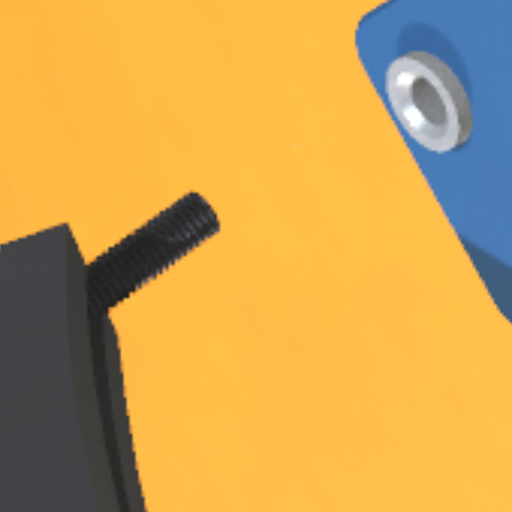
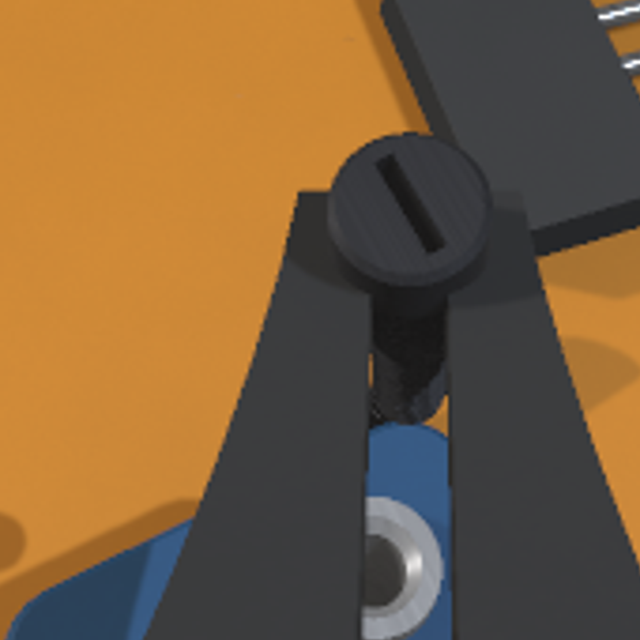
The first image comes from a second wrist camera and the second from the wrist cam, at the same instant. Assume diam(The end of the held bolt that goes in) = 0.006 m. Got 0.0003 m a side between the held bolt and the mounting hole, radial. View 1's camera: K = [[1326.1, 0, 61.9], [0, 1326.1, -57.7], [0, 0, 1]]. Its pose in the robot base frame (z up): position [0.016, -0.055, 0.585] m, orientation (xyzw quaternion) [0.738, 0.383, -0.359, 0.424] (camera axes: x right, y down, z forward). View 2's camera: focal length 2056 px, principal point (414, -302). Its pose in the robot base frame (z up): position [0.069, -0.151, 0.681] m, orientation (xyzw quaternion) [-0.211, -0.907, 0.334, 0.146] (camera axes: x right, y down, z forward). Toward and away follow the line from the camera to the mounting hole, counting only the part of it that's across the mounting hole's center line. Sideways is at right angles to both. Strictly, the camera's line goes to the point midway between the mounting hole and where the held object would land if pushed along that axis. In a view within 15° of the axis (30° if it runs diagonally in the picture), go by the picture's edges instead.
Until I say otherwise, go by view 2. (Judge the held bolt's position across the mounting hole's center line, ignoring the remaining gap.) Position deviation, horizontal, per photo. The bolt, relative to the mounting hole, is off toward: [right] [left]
Left

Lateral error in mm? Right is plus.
-1.3 mm

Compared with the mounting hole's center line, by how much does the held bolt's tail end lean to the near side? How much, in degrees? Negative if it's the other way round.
+4

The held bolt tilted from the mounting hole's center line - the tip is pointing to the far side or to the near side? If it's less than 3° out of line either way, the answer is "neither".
Far side

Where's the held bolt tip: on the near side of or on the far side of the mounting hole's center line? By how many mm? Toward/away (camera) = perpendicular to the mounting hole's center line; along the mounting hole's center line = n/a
Far side, 2.4 mm

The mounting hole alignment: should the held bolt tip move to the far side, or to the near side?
Near side

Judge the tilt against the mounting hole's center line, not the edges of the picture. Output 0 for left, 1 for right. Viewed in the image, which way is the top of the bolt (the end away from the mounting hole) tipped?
0

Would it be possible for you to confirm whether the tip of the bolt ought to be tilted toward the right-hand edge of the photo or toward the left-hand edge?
It ought to be tilted toward the left-hand edge.
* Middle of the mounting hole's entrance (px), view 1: (421, 104)
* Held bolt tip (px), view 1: (204, 211)
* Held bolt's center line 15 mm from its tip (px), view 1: (105, 282)
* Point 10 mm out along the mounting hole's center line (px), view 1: (360, 137)
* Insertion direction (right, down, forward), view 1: [0.85, -0.35, 0.38]
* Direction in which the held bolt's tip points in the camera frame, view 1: [0.80, -0.46, 0.38]
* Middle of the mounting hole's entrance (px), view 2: (372, 566)
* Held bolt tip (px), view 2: (408, 390)
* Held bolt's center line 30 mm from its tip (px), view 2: (409, 224)
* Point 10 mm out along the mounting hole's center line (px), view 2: (385, 525)
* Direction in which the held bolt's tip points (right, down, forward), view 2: [0.00, 0.64, 0.77]
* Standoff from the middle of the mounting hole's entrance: 32.0 mm
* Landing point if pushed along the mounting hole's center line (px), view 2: (366, 536)
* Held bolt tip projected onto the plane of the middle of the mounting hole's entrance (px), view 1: (408, 104)
